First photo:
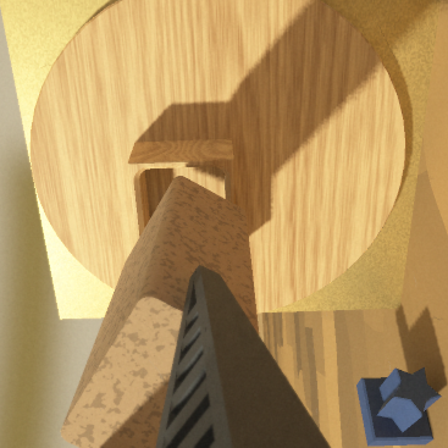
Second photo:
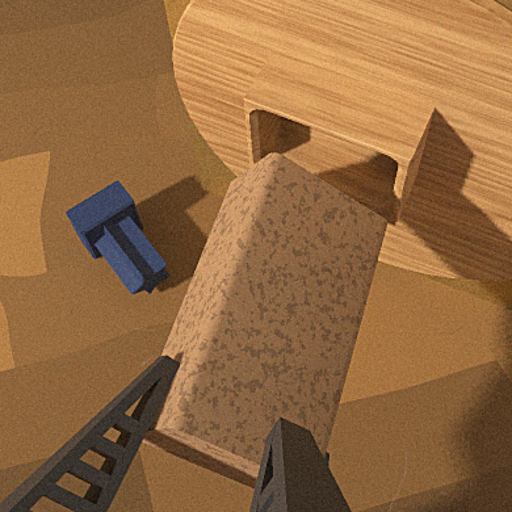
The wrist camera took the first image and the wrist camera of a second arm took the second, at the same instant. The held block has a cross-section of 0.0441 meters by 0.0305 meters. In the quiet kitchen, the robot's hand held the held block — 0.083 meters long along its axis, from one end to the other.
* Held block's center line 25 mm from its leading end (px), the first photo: [179, 272]
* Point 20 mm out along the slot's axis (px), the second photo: [297, 215]
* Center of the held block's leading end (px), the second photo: [308, 203]
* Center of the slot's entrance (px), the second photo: [323, 166]
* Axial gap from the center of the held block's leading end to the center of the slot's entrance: 14.3 mm
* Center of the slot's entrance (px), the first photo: [184, 222]
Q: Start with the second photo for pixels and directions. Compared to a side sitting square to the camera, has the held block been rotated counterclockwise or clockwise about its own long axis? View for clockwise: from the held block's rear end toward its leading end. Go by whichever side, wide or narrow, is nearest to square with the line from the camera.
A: Clockwise
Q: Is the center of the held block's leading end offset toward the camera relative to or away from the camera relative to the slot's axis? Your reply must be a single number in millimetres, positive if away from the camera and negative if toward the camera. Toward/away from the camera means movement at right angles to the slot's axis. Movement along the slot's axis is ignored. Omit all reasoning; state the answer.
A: 0.3
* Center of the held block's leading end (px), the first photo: [184, 240]
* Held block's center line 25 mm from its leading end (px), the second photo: [285, 272]
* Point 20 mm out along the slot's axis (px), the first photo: [182, 251]
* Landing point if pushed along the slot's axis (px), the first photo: [185, 220]
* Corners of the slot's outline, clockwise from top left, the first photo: [137, 171], [224, 168], [227, 270], [148, 272]
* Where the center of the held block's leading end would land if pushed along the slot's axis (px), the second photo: [325, 168]
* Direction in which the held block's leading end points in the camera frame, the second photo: [0.27, -0.83, 0.48]
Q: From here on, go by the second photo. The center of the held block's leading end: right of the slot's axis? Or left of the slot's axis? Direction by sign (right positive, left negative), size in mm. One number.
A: 1.1
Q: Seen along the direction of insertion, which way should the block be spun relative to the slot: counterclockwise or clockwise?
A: It should be spun counterclockwise.
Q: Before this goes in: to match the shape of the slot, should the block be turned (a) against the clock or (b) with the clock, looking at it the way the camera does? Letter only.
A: a
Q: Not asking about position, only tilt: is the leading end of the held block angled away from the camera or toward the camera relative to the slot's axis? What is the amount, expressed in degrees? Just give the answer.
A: Away, 3 degrees
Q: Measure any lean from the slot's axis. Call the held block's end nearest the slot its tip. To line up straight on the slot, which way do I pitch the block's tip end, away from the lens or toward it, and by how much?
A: Toward the lens, 3°
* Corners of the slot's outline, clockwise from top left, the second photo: [254, 110], [398, 163], [386, 217], [258, 168]
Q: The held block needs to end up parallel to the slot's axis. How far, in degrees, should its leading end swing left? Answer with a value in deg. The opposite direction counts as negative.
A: -7
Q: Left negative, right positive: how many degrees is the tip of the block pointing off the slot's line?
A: -7°
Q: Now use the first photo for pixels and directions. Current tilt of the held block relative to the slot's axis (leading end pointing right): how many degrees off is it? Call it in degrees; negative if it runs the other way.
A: 2
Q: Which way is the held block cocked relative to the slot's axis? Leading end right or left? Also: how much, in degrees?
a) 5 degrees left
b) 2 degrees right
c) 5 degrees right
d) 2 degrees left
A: b
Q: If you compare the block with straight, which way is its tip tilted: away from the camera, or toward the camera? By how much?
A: Away from the camera, 7 degrees
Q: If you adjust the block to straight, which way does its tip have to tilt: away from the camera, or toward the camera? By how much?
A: Toward the camera, 7 degrees
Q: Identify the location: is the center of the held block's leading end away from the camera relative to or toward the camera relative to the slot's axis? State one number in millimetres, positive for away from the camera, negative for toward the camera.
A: -1.1
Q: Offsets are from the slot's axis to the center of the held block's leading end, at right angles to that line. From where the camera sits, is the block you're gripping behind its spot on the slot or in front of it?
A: In front
